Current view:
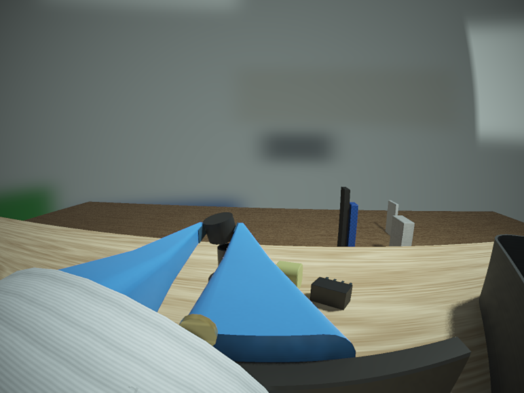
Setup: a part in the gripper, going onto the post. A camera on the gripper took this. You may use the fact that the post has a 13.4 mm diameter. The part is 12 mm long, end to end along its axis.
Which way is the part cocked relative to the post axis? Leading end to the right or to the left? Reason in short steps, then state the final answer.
Leading end at [223, 237]
10 mm back along its center line: [218, 221]
If it were straight, that would be at [222, 220]
The difference has a component of 4.2 px to the left
At about 1.8 px/mm, that's 4.2 / 1.8 = 2.3 mm
Its top leans asin(2.3 / 10) = 13° that way, so its leading end points to the right
So: right
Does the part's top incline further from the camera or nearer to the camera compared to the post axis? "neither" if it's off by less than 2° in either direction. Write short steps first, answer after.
Leading end at [223, 237]
10 mm back along its center line: [218, 221]
If it were straight, that would be at [222, 220]
The difference has a component of 0.4 px nearer to the camera
At about 0.46 px/mm, that's 0.4 / 0.46 = 0.9 mm
Its top leans asin(0.9 / 10) = 5° that way, so its leading end points further from the camera
So: nearer
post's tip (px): [229, 246]
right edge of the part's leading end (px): [237, 234]
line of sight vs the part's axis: 67°
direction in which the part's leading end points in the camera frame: [0.21, 0.94, 0.28]
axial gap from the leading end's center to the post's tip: 3.7 mm
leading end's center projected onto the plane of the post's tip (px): [223, 244]
